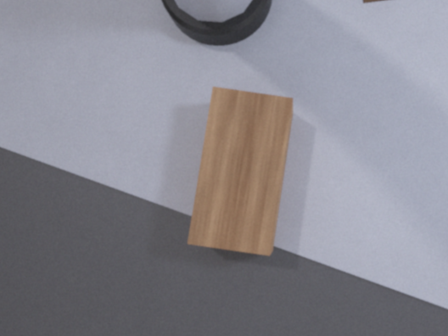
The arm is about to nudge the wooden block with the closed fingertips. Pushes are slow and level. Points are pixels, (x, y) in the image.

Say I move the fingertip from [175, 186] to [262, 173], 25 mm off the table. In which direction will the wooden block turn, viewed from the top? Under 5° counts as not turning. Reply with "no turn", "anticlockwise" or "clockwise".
anticlockwise
